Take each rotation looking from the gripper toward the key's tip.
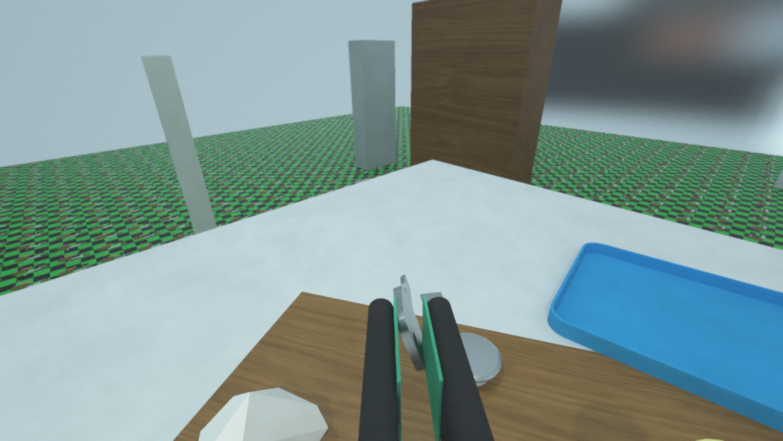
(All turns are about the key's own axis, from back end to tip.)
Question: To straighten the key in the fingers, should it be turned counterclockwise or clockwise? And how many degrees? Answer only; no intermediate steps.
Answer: 20° clockwise

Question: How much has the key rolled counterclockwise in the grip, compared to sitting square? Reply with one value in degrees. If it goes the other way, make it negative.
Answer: 20
